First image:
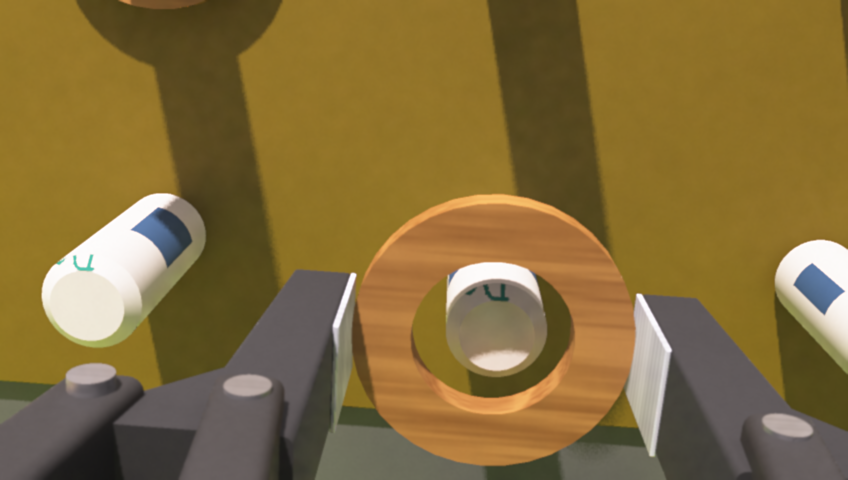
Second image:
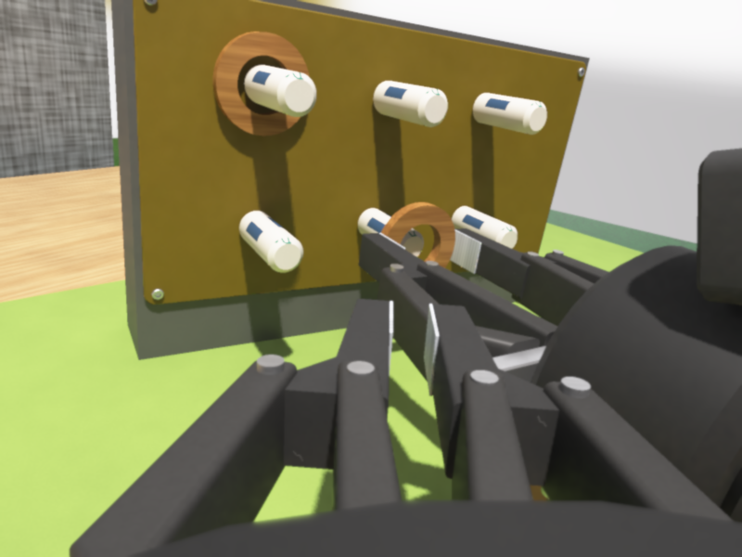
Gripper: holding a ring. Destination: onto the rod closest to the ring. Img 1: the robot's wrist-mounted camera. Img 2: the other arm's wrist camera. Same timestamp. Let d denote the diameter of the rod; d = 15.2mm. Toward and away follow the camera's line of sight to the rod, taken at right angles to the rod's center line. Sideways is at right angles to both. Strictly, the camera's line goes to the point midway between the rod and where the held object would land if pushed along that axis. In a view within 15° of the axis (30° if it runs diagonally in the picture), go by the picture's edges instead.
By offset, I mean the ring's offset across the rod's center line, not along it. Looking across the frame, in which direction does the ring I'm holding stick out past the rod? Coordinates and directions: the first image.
To the left.

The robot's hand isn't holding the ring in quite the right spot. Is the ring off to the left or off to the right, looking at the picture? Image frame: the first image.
It's off to the left.

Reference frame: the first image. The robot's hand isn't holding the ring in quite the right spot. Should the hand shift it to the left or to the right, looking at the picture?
It should shift it to the right.

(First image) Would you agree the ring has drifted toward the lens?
Yes
